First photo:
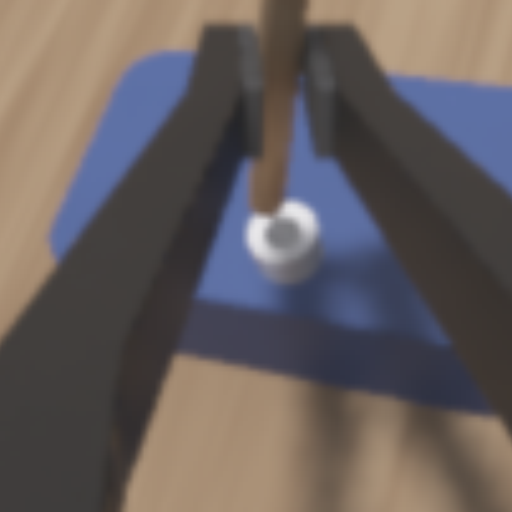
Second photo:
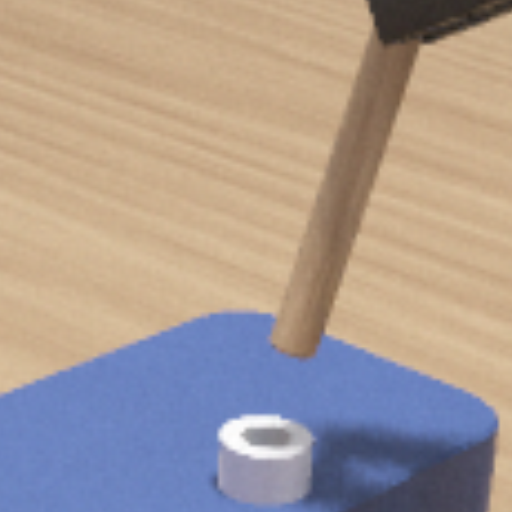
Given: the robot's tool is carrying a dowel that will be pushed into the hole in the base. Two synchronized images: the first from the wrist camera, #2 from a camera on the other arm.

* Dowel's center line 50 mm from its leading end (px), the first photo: (281, 35)
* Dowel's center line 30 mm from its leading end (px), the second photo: (370, 114)
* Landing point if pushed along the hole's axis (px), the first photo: (281, 245)
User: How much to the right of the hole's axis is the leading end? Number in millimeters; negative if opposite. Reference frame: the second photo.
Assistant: +2.3
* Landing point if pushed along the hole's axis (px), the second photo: (285, 441)
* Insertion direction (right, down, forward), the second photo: [-0.09, 0.85, 0.52]
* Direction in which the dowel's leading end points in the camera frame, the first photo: [0.00, 0.56, 0.83]
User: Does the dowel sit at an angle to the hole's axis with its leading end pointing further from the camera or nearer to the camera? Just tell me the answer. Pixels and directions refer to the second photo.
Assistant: Nearer
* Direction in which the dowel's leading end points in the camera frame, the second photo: [-0.32, 0.88, 0.35]
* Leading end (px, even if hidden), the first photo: (266, 203)
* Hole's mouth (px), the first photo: (282, 232)
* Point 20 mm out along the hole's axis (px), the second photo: (276, 286)
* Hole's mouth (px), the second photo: (266, 436)
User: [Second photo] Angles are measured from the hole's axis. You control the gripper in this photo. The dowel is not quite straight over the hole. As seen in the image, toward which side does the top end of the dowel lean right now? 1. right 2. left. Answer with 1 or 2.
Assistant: 1
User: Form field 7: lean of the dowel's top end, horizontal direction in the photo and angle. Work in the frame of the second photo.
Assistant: Right, 14°
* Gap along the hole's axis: 12.1 mm
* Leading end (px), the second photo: (291, 351)
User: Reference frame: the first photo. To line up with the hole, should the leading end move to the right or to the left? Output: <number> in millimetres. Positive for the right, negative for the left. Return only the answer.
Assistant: +0.8
